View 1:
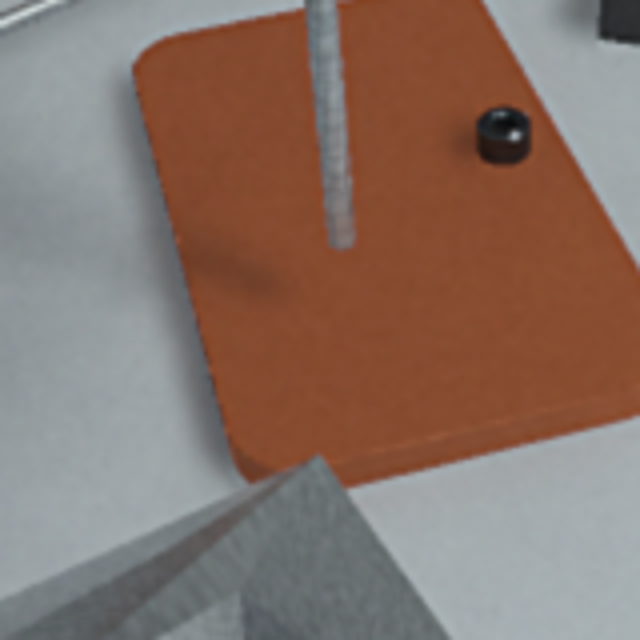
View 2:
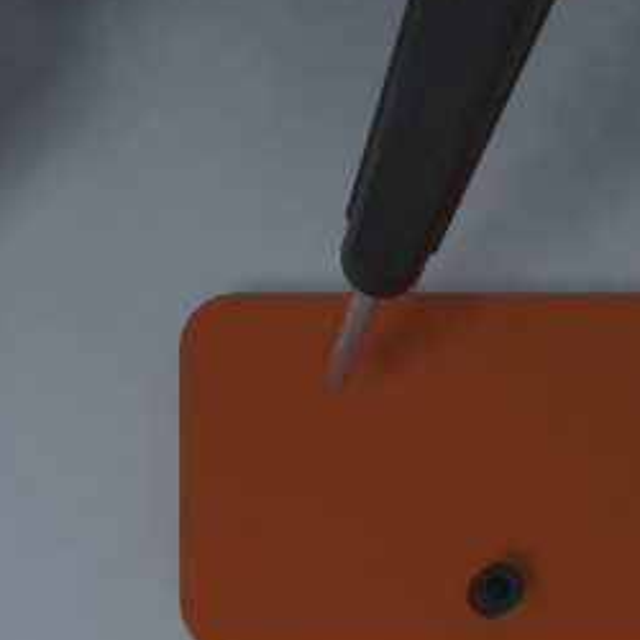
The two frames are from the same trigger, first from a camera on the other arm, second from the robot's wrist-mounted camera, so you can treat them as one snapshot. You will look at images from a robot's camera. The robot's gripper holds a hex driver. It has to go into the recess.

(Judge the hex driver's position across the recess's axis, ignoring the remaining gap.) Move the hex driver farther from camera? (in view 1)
Yes

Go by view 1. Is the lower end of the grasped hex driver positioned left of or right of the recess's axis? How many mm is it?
Left, 23.9 mm

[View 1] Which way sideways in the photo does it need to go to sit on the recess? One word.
right

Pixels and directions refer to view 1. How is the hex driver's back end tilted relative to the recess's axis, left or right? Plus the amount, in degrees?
Right, 1 degree
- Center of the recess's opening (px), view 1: x=503, y=121
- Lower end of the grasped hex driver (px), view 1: x=342, y=243
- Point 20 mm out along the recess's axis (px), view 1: x=501, y=7
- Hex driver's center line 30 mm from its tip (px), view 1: x=324, y=50
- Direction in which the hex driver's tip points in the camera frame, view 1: [0.05, 0.72, 0.69]
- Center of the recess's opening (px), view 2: x=499, y=587
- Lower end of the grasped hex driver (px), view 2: x=335, y=382
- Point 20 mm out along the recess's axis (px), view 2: x=532, y=559
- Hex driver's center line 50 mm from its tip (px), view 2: x=390, y=237
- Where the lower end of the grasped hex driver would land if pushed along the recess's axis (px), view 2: x=329, y=400
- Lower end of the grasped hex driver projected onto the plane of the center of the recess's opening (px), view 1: x=347, y=287

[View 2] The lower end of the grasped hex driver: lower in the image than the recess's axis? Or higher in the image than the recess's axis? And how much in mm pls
Higher, 31.6 mm

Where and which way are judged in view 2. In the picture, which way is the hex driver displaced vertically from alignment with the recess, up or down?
Up
